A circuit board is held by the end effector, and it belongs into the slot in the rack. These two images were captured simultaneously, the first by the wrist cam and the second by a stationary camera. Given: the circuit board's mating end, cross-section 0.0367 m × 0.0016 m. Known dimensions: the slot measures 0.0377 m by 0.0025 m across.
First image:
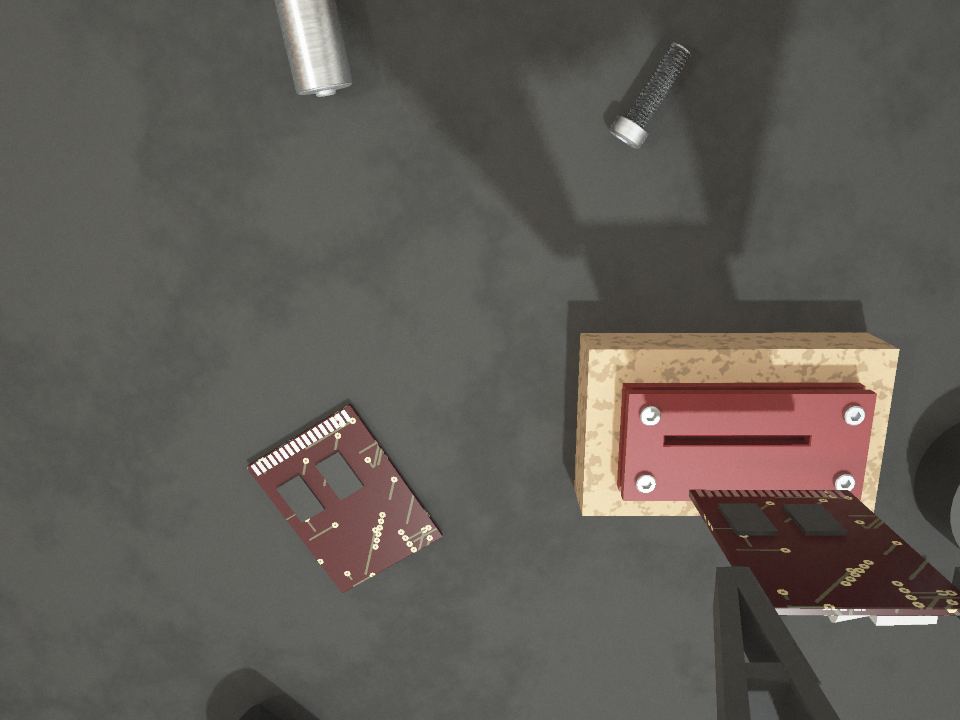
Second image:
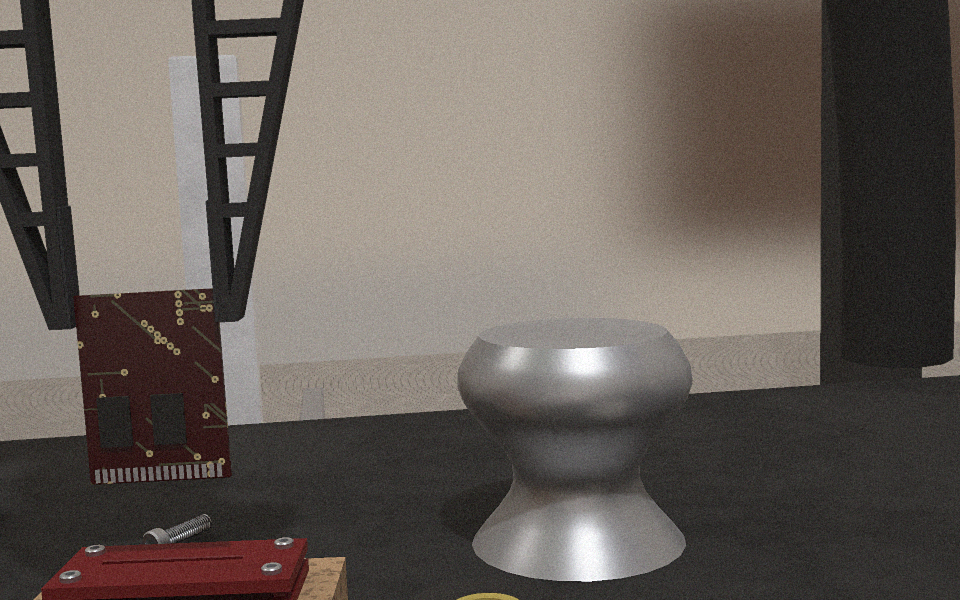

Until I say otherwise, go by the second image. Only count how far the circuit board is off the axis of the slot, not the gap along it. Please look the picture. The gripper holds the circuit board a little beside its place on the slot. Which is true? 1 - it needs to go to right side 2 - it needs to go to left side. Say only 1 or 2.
1
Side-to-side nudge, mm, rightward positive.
1.1 mm
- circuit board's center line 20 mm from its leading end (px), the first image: (801, 532)
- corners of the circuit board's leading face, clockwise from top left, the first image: (688, 489), (848, 489), (847, 496), (688, 495)
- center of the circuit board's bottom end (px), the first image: (768, 492)
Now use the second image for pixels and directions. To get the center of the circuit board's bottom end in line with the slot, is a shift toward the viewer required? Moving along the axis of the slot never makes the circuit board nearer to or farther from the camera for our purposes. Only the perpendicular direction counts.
no
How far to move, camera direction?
3.4 mm away from the camera.
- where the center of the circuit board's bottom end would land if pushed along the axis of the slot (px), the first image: (736, 453)
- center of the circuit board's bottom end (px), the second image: (161, 480)
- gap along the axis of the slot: 23.1 mm
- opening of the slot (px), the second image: (172, 559)
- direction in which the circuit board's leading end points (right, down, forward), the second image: [0.05, 0.99, 0.10]
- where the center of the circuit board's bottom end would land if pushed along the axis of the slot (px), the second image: (168, 564)
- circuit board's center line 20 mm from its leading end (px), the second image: (155, 405)
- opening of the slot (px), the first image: (737, 440)
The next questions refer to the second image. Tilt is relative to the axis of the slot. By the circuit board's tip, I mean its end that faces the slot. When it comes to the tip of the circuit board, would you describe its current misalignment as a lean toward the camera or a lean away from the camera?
Toward
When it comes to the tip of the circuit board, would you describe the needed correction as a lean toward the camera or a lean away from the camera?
Away
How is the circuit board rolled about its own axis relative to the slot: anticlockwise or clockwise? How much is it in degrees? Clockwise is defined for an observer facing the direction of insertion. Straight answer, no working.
0°
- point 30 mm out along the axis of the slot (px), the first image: (781, 491)
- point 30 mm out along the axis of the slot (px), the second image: (163, 451)
